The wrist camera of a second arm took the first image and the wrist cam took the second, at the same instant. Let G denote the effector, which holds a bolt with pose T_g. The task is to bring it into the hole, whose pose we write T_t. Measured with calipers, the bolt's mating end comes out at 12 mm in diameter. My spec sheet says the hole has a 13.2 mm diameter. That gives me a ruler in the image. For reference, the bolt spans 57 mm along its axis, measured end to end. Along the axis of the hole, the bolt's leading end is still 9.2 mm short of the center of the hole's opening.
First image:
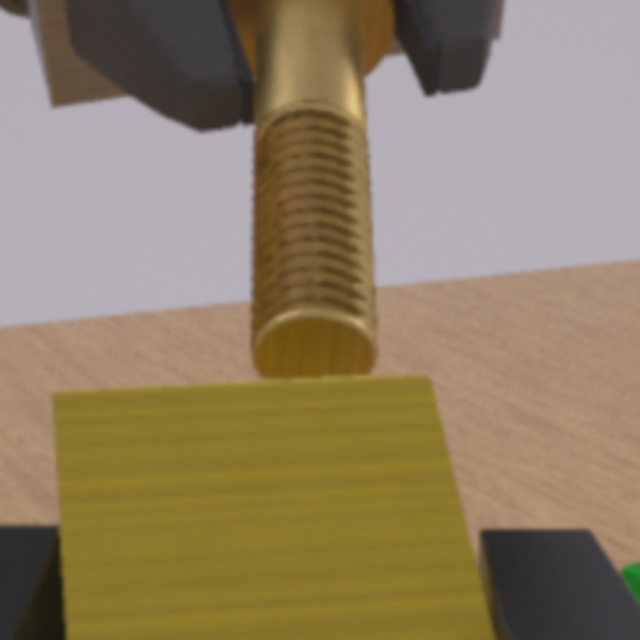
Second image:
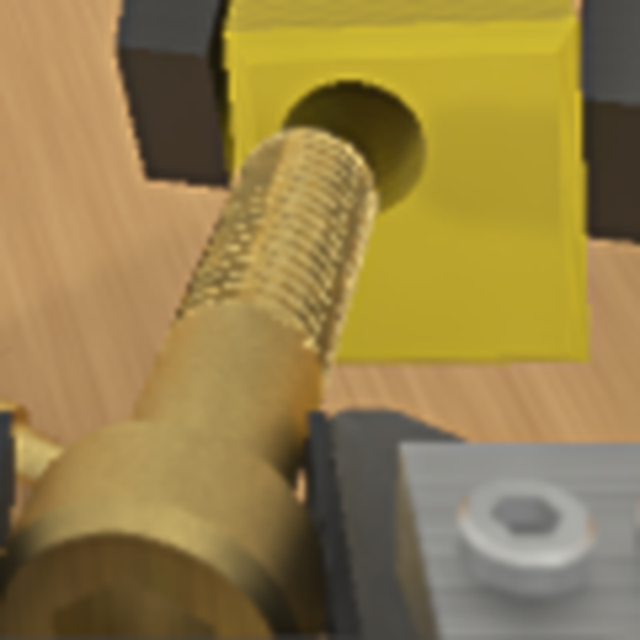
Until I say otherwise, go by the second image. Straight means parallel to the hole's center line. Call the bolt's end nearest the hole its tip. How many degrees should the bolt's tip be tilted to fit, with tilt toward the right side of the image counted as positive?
-7°

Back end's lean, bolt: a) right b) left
b
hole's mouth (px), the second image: (351, 149)
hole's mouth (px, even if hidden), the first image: (289, 443)
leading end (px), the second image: (308, 191)
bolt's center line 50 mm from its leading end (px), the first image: (308, 17)
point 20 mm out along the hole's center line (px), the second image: (348, 262)
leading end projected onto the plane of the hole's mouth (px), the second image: (311, 143)
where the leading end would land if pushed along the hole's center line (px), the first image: (329, 436)

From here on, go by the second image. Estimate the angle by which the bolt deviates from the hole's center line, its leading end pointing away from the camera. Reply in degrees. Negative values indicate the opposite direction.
0
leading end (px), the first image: (314, 358)
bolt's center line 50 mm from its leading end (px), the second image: (166, 579)
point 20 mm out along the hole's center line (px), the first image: (261, 281)
